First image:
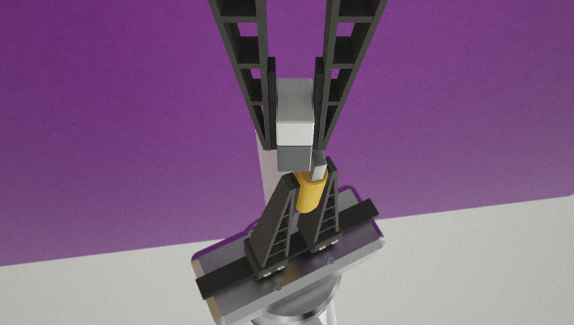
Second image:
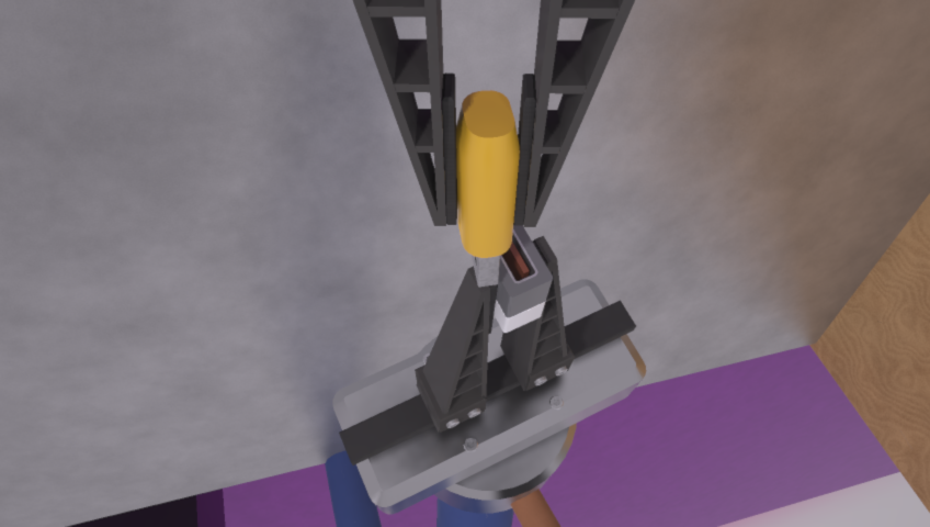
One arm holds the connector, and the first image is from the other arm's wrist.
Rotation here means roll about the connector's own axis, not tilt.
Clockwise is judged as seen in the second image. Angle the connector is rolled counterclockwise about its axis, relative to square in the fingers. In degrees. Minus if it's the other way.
+11
